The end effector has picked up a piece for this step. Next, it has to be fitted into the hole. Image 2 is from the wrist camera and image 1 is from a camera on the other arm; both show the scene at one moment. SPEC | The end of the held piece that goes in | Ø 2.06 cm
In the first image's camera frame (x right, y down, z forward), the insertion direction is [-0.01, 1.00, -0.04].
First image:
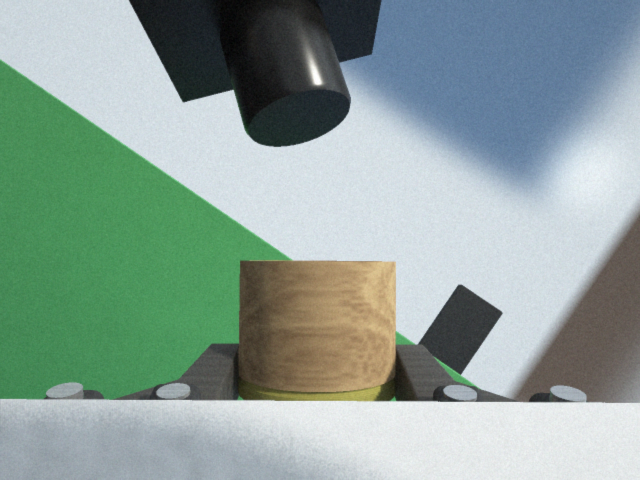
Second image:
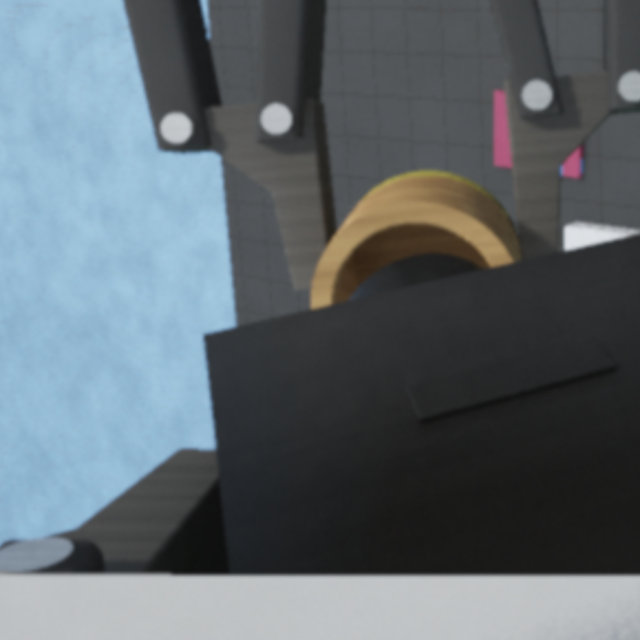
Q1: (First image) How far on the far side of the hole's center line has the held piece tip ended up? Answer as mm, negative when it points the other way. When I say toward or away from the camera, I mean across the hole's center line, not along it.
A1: -4.5

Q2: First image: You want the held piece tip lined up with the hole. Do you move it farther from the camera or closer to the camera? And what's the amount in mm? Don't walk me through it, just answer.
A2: farther, 4.5 mm

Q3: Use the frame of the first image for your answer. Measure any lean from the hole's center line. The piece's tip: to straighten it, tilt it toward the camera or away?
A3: Away, by 12°.

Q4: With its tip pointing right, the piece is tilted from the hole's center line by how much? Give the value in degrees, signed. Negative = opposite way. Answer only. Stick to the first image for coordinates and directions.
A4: +16

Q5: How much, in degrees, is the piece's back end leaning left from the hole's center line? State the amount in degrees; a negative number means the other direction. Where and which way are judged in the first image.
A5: +16
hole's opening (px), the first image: (317, 260)
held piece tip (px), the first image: (299, 120)
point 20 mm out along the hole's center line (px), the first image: (318, 158)
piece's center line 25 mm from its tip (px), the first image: (265, 10)
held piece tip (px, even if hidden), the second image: (423, 330)
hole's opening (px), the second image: (417, 304)
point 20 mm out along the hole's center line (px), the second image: (402, 352)
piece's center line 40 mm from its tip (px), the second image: (530, 543)
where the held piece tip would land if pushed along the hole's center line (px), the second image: (439, 270)
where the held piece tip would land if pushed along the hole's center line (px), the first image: (298, 260)
